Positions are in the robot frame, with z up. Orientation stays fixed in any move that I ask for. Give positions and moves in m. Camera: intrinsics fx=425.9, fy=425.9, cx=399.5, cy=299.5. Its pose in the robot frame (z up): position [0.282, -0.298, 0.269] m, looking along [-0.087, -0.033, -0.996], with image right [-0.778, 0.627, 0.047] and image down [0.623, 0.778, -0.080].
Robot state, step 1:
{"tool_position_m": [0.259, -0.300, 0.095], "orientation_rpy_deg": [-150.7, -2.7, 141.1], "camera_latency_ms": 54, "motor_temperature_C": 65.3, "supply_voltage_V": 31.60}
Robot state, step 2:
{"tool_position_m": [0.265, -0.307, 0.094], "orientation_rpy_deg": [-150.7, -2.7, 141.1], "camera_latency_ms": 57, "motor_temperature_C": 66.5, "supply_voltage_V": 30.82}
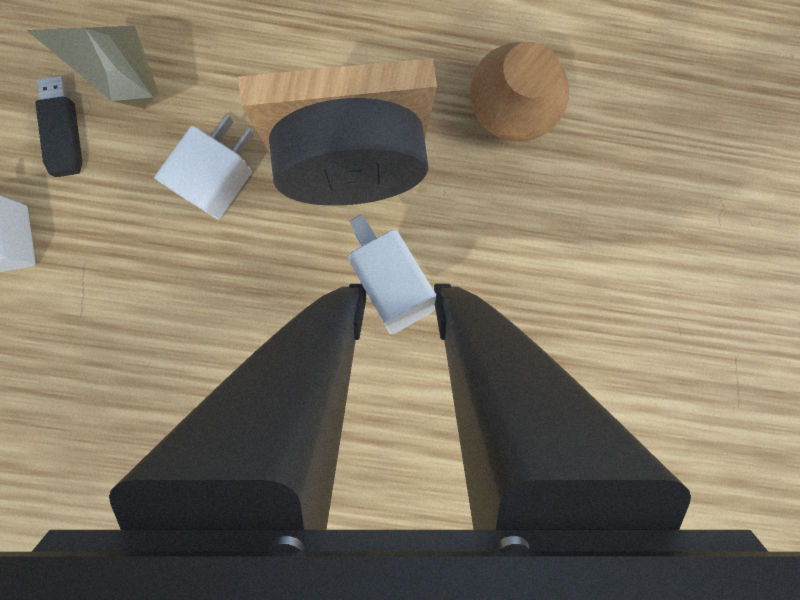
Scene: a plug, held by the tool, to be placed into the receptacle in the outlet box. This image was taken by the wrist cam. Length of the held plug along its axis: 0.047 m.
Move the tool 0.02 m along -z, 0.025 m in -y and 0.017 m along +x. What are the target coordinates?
[0.282, -0.332, 0.074]

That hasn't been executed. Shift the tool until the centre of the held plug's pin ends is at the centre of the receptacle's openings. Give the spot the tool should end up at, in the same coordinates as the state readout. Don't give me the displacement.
[0.254, -0.324, 0.095]

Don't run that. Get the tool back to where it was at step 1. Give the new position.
[0.259, -0.300, 0.095]
